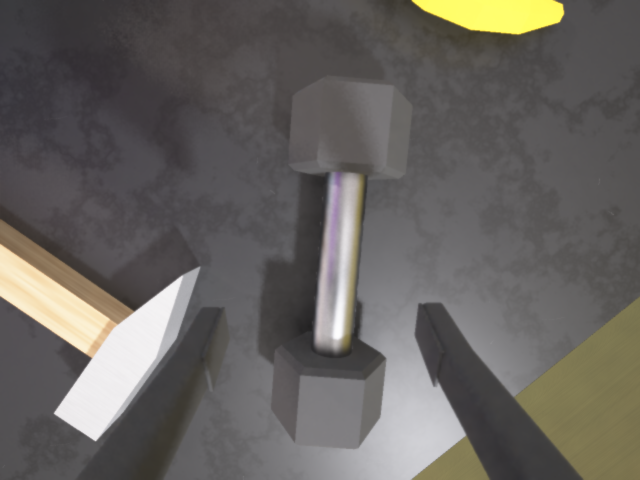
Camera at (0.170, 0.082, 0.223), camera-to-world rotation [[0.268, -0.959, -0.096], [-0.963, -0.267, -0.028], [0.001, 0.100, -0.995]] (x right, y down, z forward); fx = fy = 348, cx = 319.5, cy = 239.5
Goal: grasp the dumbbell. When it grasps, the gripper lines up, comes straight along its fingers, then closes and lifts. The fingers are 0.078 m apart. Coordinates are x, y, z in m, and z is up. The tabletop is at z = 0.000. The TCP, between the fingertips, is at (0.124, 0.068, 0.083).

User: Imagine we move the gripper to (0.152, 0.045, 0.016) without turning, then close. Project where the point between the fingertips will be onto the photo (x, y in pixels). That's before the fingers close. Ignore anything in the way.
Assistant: (371, 250)

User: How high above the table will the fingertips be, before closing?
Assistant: 0.016 m

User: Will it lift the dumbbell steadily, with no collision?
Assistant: Yes

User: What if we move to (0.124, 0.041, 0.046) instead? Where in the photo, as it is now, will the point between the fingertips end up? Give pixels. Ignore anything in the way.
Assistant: (372, 311)

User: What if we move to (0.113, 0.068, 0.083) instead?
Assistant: (314, 345)
